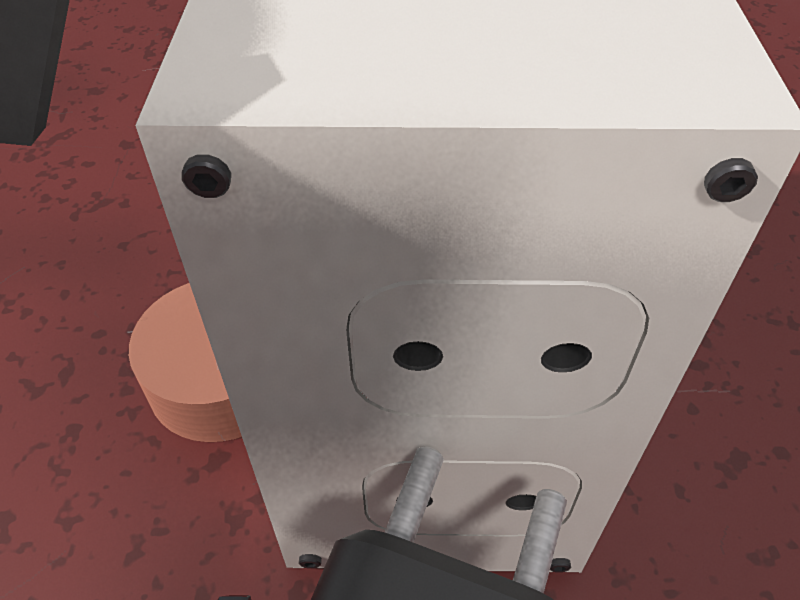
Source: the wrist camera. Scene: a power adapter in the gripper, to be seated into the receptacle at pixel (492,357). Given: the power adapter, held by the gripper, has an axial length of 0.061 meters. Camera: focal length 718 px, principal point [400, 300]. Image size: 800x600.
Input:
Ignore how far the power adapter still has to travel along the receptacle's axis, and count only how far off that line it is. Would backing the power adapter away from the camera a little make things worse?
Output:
Yes

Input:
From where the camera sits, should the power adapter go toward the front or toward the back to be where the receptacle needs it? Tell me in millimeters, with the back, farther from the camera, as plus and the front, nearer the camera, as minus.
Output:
-23.9 mm

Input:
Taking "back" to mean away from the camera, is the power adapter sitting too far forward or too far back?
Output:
too far back

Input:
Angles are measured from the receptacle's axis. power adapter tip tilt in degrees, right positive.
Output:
21

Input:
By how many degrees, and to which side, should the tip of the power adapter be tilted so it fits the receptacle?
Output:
21° to the left

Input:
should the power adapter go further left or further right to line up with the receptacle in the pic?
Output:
further right

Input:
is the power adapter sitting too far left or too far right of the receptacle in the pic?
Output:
too far left

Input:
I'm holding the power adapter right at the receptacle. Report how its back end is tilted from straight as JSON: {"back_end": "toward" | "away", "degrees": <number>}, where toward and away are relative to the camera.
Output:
{"back_end": "away", "degrees": 3}

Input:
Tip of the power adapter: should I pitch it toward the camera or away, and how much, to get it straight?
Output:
Away, 3°
